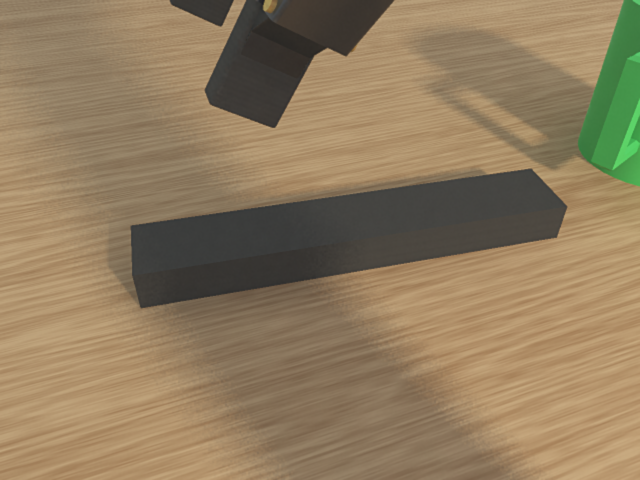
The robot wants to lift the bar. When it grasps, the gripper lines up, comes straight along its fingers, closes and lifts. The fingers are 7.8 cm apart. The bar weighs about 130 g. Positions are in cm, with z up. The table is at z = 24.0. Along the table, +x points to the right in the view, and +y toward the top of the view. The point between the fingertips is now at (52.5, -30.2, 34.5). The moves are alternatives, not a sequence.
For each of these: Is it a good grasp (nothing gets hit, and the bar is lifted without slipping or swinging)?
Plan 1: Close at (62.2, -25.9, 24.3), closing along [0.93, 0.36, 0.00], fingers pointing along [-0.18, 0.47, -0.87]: No.
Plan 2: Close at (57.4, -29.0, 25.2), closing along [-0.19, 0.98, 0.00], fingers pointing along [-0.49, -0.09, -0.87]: Yes.
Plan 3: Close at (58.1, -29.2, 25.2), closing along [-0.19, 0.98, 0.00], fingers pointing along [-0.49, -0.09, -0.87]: Yes.
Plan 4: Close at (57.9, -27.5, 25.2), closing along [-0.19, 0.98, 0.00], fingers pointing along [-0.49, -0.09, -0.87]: Yes.
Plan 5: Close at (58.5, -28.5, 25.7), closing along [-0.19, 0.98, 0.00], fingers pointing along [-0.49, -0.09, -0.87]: Yes.
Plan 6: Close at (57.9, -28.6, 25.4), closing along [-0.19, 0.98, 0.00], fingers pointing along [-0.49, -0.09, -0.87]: Yes.
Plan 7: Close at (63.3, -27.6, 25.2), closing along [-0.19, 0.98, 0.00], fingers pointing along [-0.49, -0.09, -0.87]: Yes.
